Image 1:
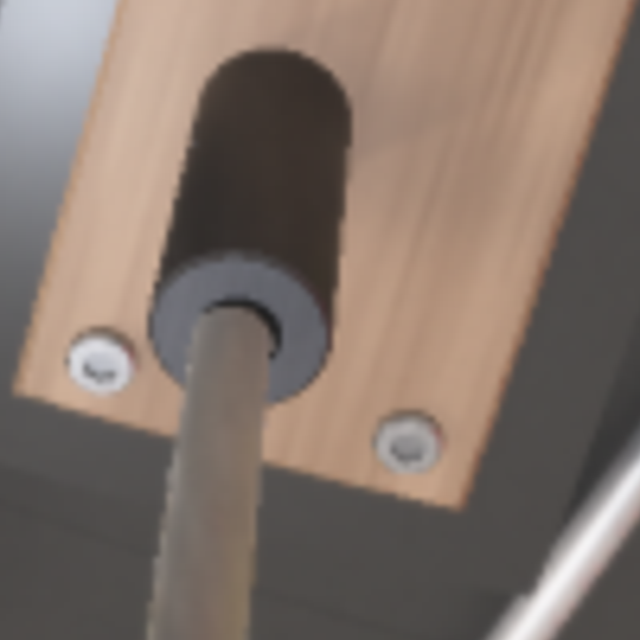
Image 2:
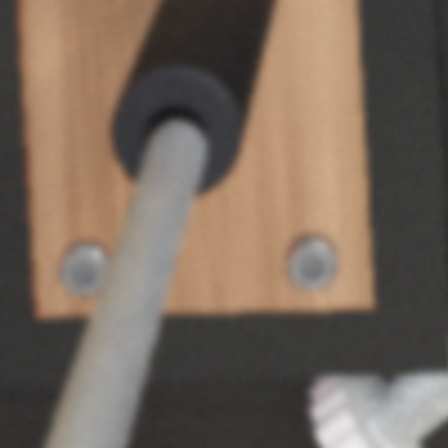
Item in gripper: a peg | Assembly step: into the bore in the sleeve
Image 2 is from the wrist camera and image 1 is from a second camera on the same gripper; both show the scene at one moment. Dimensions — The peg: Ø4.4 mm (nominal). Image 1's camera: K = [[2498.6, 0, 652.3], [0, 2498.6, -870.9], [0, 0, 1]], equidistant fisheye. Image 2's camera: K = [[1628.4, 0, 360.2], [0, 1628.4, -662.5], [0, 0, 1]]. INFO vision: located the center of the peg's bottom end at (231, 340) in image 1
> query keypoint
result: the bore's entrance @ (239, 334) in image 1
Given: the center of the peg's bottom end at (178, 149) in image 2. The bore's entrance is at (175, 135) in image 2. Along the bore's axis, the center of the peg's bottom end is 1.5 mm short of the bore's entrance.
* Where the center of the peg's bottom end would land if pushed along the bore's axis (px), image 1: (233, 328)
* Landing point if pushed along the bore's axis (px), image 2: (181, 139)
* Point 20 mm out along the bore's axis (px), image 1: (209, 524)
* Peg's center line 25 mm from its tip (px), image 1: (204, 571)
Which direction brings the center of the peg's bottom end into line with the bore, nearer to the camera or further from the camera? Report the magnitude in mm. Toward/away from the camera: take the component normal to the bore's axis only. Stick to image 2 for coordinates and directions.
Nearer, 0.1 mm
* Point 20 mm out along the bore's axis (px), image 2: (125, 287)
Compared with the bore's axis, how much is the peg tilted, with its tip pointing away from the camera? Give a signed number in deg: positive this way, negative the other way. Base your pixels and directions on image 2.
-3
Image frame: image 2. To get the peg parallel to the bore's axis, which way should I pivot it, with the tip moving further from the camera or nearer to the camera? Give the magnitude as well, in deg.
Further, 3°
